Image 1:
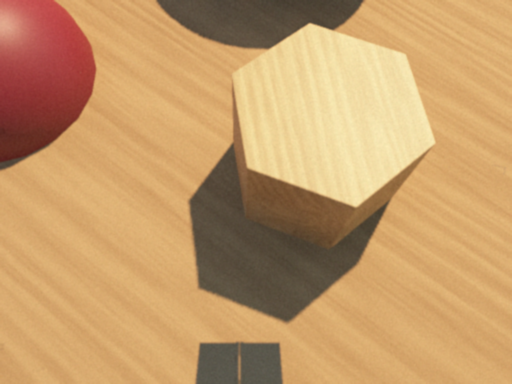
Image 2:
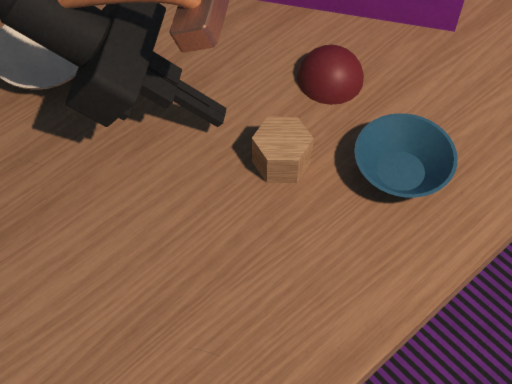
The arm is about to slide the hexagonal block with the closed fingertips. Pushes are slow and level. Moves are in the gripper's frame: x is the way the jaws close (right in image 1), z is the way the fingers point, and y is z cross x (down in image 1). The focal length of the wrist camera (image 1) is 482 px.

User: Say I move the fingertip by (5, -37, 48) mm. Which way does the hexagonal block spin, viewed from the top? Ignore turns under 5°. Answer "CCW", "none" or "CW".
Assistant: CW
